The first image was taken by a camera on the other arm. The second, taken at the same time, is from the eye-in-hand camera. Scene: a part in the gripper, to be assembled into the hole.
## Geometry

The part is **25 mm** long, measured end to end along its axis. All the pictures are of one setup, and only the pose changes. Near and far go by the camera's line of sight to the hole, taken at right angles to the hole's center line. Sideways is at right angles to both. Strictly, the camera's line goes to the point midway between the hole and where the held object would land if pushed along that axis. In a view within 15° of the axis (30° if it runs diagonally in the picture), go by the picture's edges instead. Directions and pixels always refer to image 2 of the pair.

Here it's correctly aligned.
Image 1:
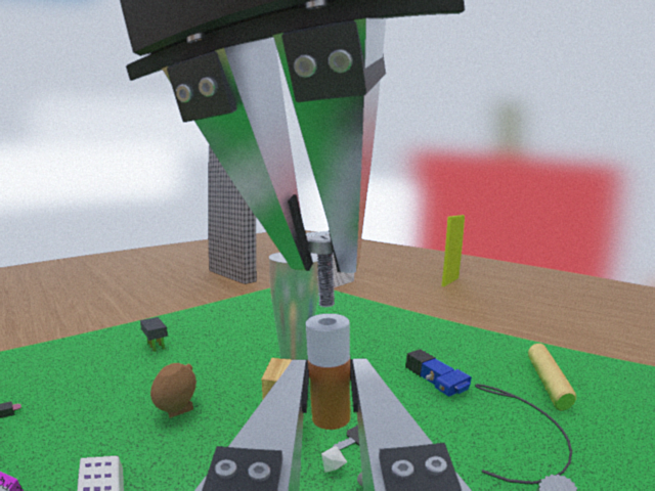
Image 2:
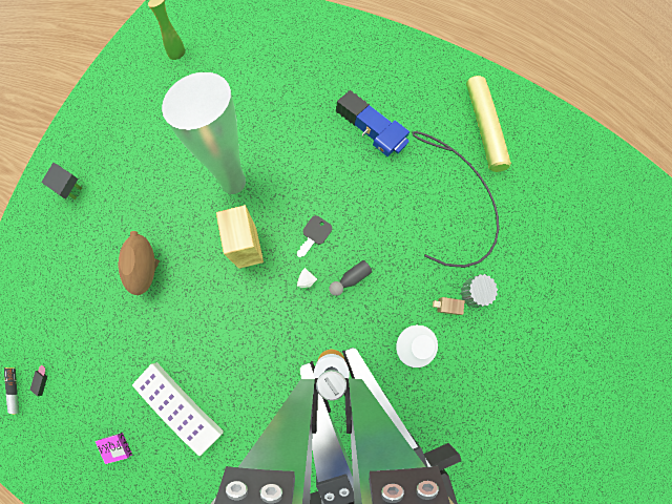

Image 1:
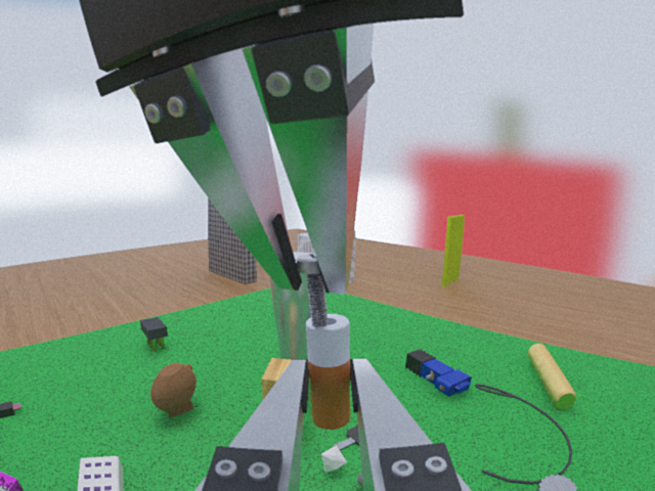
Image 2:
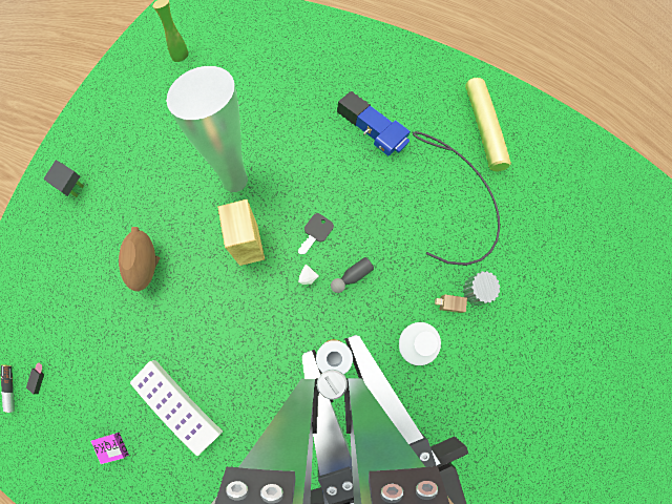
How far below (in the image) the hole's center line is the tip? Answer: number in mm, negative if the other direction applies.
8.3
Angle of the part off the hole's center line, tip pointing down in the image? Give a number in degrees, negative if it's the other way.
0
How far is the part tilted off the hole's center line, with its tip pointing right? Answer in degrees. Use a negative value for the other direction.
3
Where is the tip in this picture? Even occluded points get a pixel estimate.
(334, 377)
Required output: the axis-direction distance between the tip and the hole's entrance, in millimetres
1.9 mm

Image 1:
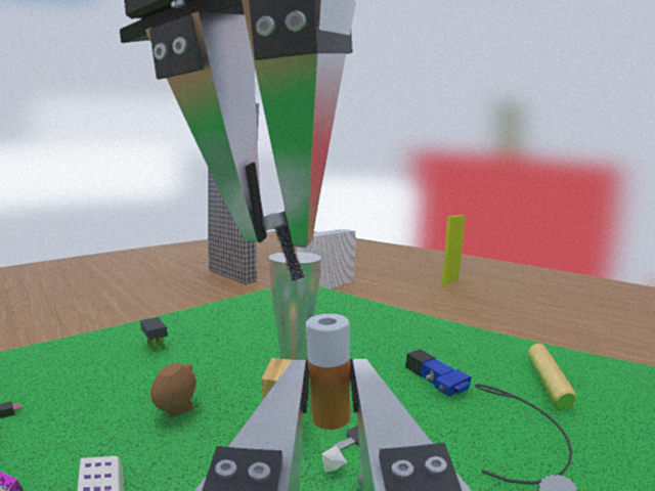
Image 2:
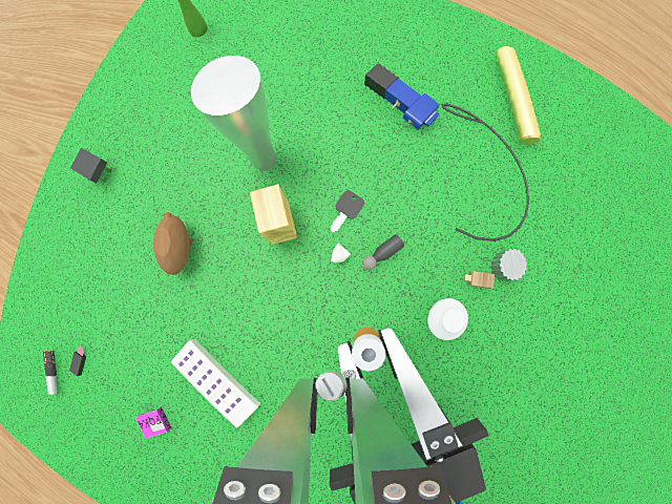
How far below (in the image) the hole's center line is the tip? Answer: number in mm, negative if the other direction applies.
5.7
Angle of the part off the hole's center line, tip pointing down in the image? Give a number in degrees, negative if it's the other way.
3
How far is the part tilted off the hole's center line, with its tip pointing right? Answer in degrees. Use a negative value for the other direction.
18
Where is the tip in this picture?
(350, 375)
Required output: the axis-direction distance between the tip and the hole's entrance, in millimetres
17.4 mm

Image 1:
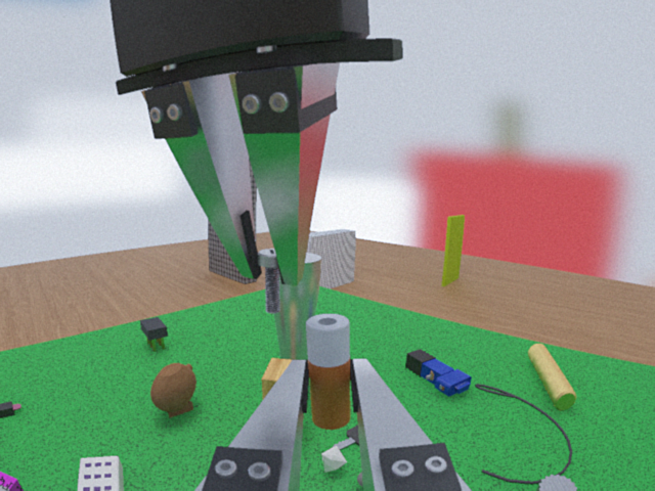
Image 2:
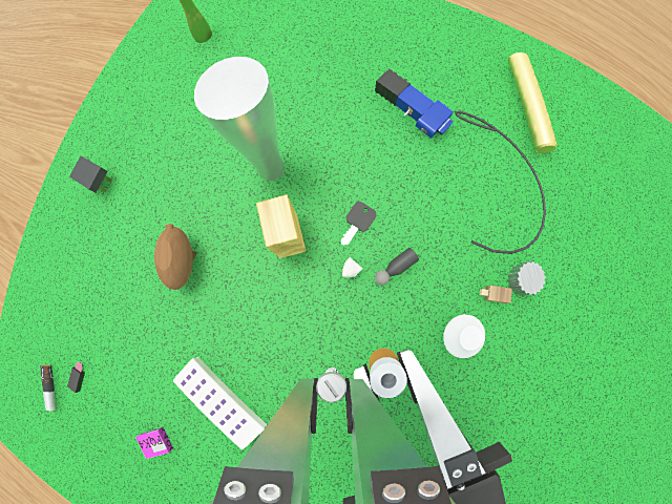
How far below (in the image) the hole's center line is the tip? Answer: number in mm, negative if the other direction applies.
-3.3
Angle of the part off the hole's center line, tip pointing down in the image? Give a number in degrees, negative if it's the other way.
-1
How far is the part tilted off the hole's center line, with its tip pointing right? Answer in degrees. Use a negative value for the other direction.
-5
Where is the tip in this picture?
(332, 373)
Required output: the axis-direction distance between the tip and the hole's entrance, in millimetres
0.4 mm

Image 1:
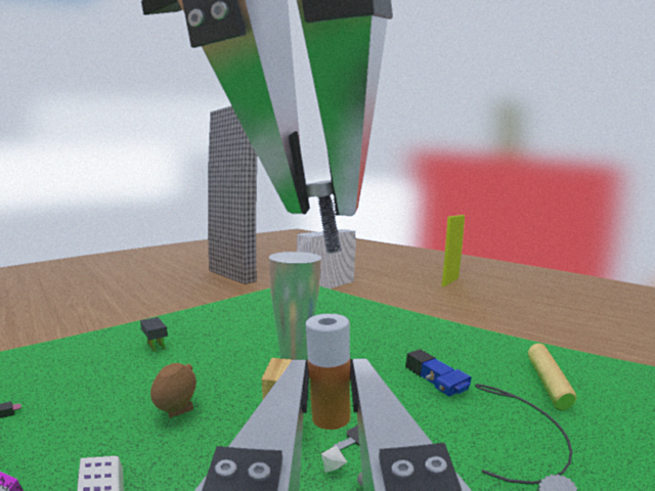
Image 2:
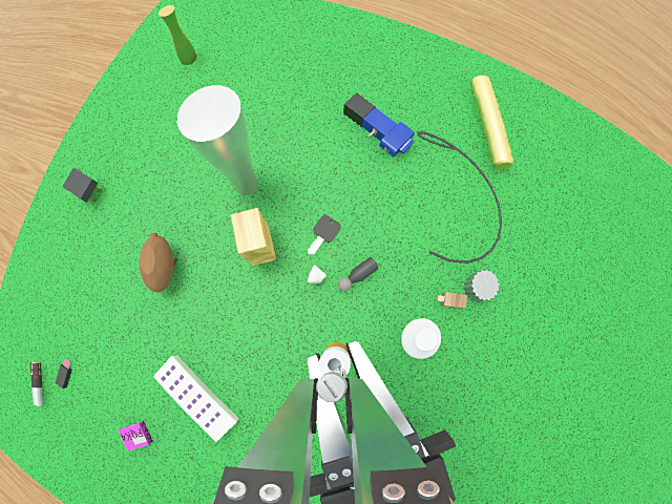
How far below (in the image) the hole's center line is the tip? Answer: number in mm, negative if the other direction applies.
-0.1
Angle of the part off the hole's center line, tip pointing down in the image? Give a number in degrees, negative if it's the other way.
-4
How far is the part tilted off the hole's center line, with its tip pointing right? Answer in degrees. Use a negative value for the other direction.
7
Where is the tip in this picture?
(340, 373)
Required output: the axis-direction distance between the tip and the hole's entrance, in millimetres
27.0 mm

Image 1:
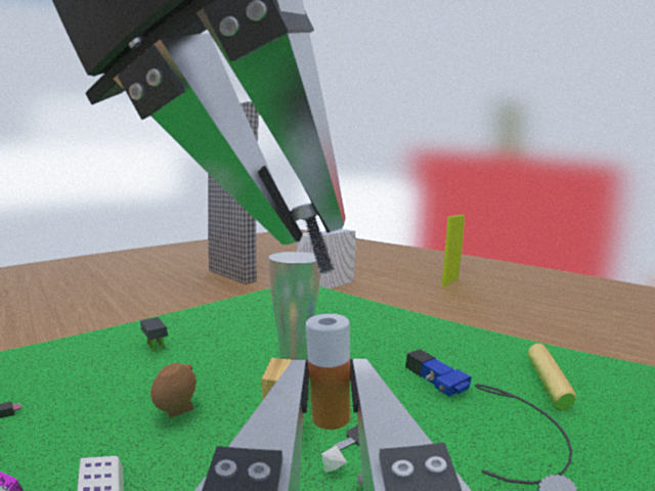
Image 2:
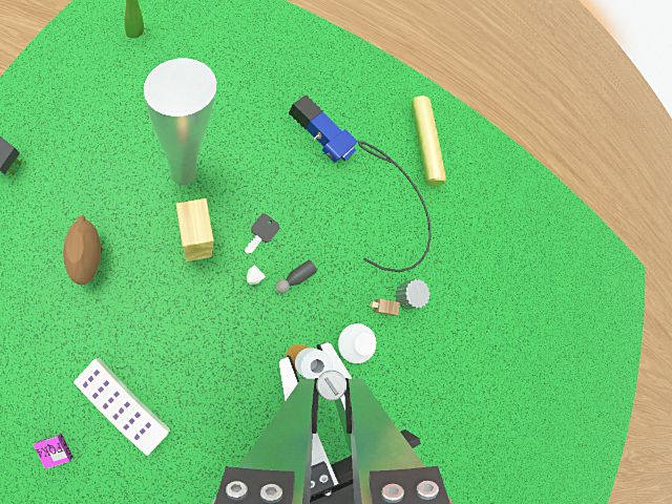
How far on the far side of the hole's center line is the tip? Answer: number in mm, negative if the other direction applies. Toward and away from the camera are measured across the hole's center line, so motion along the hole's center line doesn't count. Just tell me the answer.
2.3
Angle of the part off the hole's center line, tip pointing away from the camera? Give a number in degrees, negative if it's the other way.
15
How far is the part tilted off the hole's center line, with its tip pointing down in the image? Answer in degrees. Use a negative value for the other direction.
-8
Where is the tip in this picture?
(331, 376)
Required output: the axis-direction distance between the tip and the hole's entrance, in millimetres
20.0 mm
